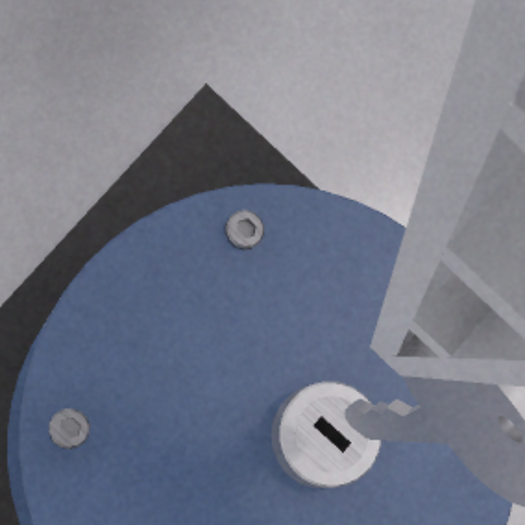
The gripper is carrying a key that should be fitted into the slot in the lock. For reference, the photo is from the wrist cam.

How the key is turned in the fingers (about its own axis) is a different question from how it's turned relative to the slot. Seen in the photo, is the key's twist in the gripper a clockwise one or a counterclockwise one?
It's a clockwise twist.
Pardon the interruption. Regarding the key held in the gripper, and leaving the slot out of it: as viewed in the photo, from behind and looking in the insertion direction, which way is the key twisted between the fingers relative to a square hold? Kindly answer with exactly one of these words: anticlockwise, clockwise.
clockwise
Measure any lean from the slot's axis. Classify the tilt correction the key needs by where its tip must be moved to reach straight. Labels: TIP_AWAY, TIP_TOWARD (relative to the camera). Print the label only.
TIP_AWAY
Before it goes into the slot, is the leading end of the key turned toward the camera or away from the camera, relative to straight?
toward
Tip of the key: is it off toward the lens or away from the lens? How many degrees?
Toward the lens, 3.5°
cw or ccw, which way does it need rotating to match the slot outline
ccw
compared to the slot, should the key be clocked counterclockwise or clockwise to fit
counterclockwise
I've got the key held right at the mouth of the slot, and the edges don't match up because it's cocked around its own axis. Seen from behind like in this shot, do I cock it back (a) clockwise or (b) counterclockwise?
b
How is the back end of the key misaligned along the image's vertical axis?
Tilted down
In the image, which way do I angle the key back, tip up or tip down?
Tip down
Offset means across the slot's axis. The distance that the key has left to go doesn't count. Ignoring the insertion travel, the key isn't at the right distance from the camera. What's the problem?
It's too close to the camera.
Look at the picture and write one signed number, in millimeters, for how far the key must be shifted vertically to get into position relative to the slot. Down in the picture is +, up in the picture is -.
+1.8 mm
